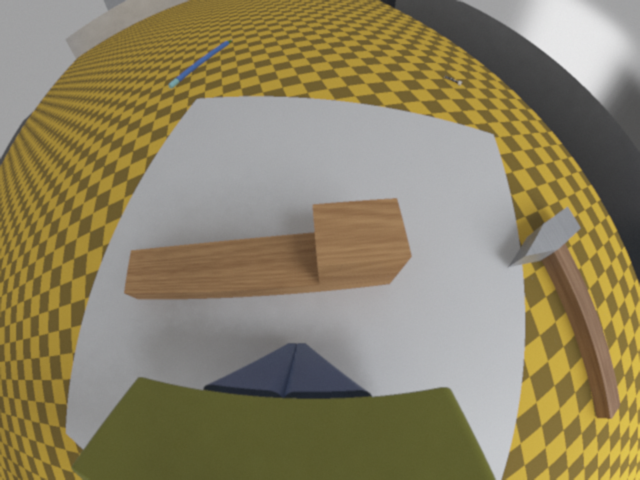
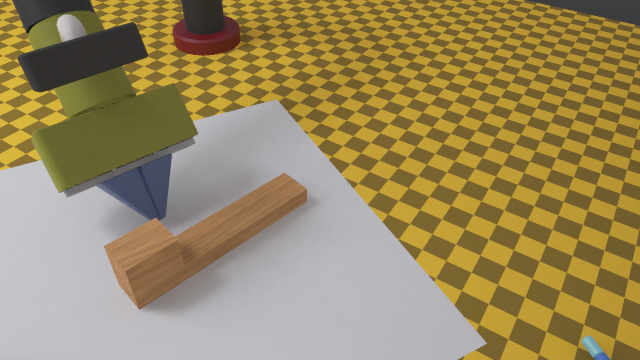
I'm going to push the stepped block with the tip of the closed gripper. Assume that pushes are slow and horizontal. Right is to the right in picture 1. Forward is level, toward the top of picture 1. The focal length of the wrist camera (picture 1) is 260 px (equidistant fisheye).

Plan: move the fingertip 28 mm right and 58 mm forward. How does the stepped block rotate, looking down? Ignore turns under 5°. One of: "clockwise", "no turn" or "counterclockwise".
counterclockwise
